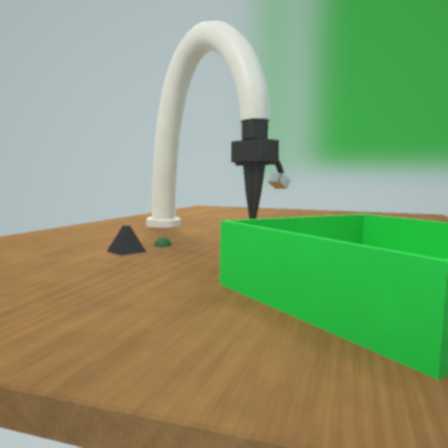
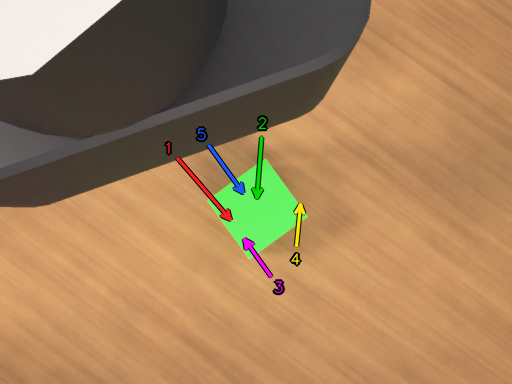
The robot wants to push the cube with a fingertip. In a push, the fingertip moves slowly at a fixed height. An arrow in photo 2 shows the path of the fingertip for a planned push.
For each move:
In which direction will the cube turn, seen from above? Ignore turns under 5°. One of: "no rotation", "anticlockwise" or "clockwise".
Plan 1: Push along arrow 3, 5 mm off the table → clockwise
